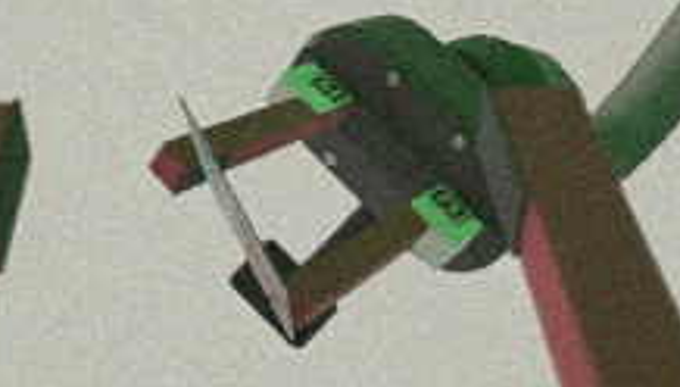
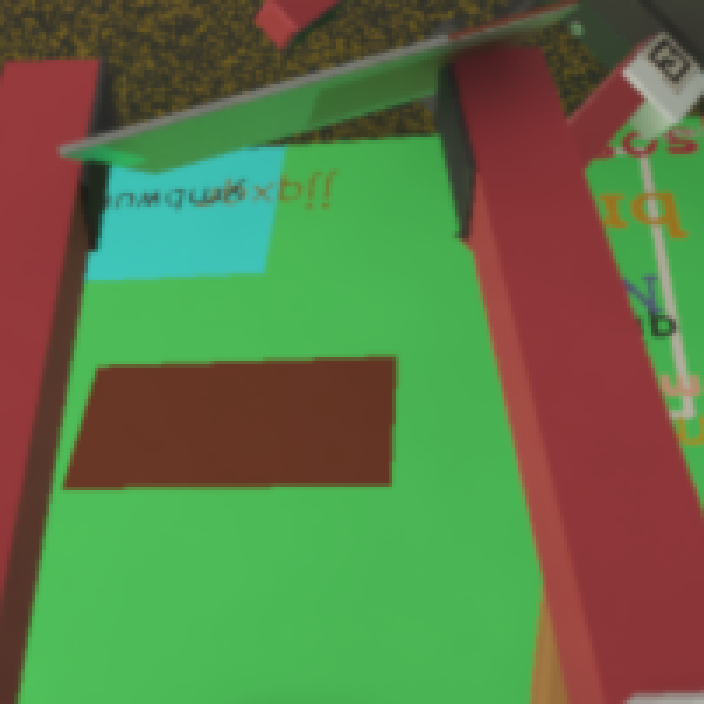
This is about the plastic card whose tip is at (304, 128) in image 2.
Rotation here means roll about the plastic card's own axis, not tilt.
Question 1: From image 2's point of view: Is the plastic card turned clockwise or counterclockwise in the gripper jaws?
Counterclockwise
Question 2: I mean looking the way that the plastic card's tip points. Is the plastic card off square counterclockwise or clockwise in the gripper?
Counterclockwise
